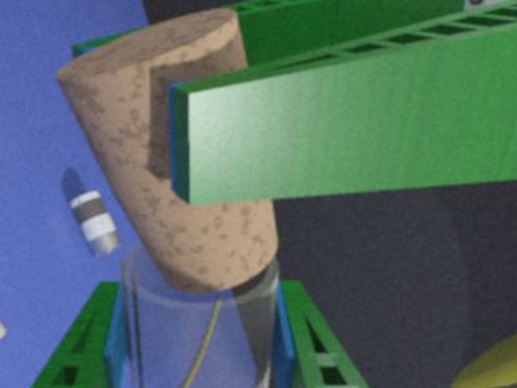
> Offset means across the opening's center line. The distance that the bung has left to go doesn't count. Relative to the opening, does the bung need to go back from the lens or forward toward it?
Back from the lens, 3.5 mm.
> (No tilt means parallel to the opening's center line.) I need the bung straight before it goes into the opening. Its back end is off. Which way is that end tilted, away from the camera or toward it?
Toward the camera.
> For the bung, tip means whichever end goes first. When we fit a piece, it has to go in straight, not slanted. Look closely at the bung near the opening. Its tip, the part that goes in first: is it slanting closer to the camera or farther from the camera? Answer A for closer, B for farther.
B
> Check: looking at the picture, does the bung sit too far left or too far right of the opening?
Too far right
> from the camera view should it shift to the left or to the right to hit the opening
to the left
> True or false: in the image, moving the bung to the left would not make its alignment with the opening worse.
True
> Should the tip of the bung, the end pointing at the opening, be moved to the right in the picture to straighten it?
No
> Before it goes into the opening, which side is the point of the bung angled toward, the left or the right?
It's angled toward the right.
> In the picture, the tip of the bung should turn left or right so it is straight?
left
